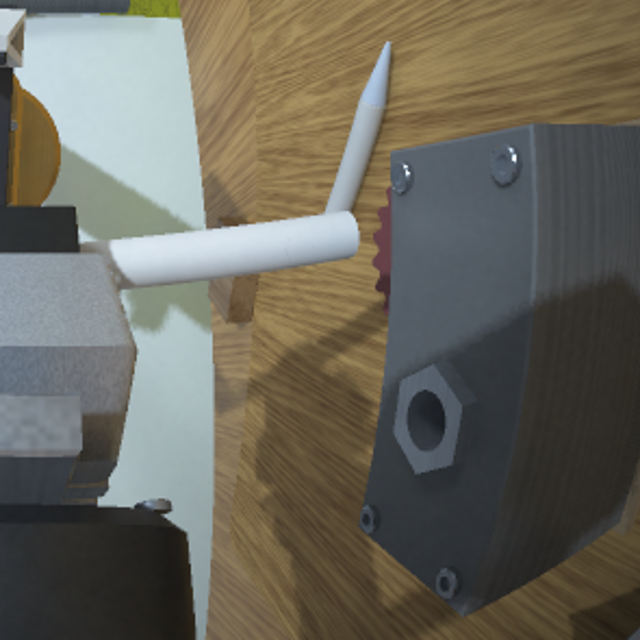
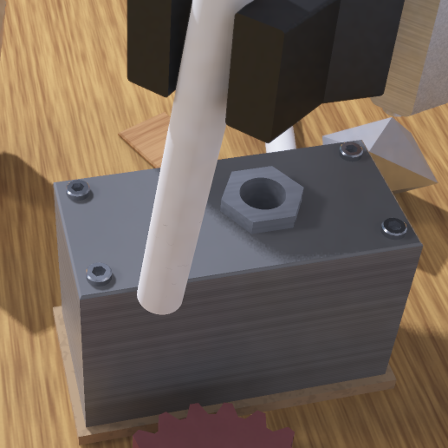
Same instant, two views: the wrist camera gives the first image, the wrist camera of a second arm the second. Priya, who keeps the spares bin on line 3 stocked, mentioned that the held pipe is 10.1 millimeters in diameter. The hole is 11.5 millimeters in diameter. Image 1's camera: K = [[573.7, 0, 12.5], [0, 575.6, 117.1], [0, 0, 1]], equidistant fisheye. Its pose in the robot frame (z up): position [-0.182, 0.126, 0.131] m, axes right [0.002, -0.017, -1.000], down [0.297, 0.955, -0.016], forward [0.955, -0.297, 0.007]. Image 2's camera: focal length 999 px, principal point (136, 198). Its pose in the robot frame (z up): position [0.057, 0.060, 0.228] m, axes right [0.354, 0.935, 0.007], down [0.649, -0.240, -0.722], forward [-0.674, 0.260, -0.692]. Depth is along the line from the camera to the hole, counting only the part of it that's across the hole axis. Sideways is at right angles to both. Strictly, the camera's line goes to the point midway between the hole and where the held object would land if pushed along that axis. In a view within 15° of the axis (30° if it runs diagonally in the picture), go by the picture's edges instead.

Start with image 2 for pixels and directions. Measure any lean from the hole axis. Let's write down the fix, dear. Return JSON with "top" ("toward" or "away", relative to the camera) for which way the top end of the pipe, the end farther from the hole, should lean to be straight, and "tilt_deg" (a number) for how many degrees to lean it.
{"top": "away", "tilt_deg": 3}
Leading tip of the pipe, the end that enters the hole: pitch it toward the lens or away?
Toward the lens
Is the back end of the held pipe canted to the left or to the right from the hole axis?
right
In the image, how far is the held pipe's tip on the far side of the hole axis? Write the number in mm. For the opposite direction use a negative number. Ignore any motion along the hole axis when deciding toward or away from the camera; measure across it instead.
-37.5
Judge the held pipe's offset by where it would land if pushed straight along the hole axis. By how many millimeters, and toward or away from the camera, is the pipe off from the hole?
37.5 mm toward the camera.
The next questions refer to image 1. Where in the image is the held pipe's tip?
(348, 234)
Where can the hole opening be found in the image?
(425, 421)
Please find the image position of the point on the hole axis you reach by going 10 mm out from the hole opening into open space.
(382, 432)
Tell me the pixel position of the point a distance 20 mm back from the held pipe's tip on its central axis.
(262, 247)
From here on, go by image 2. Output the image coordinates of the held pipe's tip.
(159, 295)
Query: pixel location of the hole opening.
(262, 193)
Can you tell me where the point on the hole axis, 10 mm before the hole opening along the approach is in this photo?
(266, 162)
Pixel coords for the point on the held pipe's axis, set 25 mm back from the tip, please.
(176, 221)
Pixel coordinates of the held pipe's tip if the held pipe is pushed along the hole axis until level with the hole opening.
(159, 301)
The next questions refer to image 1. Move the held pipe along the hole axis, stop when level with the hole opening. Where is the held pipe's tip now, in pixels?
(354, 233)
